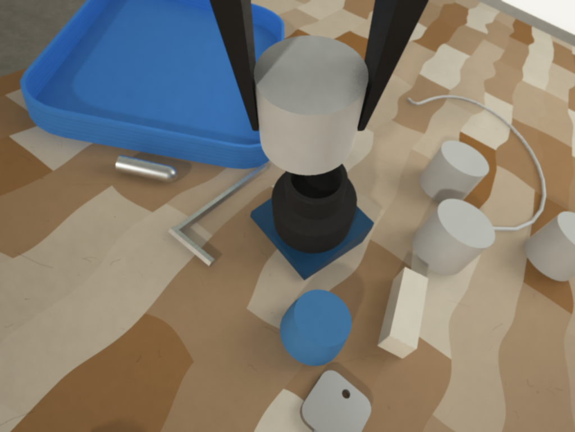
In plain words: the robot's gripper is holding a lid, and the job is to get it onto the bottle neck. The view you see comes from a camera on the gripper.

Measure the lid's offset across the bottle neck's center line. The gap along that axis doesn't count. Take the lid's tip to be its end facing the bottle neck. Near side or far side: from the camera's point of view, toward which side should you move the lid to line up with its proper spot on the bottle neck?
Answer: Far side

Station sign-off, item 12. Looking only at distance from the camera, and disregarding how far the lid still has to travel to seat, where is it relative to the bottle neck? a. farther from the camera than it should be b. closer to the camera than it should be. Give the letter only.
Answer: b

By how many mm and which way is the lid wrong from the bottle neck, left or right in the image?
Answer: 5.3 mm left

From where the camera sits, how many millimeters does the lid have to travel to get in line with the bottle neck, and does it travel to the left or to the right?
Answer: 5.3 mm, to the right

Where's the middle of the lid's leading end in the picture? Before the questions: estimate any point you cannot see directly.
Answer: (307, 137)

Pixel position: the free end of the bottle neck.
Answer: (316, 176)

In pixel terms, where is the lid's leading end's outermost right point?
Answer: (353, 140)

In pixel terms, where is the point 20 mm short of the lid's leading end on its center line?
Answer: (309, 99)

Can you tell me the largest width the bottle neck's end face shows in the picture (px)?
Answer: 61

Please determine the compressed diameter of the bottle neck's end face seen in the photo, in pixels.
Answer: 50

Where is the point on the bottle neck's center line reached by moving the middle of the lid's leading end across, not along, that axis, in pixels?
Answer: (321, 127)

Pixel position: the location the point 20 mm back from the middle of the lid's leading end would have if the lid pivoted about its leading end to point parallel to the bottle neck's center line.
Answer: (308, 99)
